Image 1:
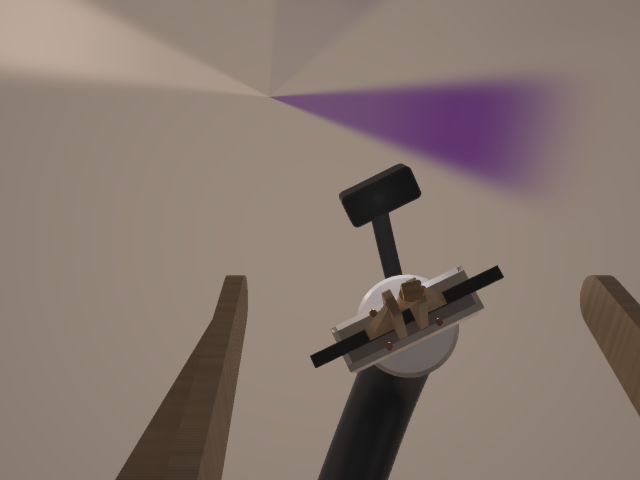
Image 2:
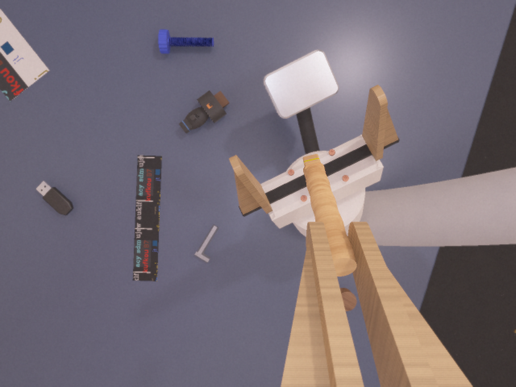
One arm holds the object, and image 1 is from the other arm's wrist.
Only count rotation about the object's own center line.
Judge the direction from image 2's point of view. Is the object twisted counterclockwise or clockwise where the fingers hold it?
Counterclockwise
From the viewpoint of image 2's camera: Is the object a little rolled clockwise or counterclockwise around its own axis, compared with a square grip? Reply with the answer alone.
Counterclockwise
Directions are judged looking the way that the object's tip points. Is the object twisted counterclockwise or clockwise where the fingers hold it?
Counterclockwise
